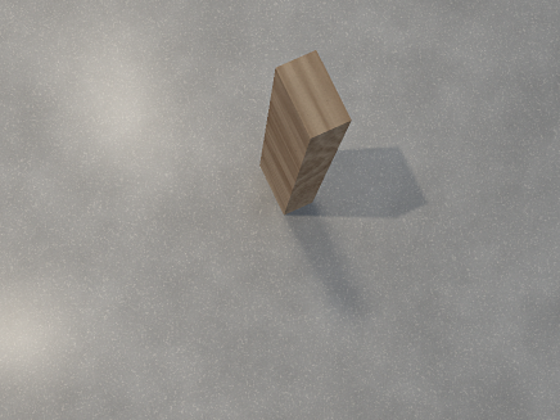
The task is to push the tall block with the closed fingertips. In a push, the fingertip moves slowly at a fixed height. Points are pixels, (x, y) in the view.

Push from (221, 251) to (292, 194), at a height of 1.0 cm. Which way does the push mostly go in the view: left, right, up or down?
right

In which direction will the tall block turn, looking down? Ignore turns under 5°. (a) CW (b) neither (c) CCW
c
